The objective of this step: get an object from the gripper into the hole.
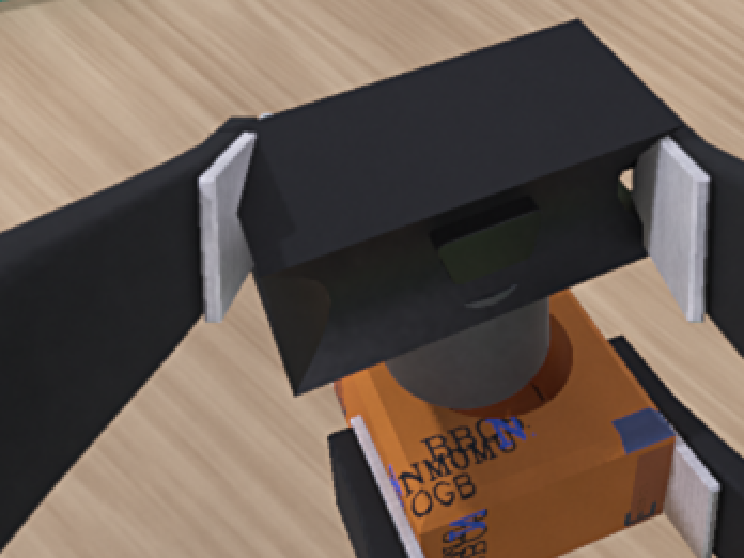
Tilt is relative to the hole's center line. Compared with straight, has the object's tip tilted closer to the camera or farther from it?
Farther from the camera.
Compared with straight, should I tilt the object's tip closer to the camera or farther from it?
Closer to the camera.
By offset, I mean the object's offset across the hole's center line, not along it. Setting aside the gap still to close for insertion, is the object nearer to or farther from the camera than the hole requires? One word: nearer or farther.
nearer
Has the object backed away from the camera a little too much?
No
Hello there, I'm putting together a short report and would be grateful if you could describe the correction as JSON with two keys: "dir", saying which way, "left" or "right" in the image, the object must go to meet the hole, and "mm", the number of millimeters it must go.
{"dir": "right", "mm": 3.9}
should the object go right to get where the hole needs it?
yes
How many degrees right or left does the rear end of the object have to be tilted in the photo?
4.3° right.
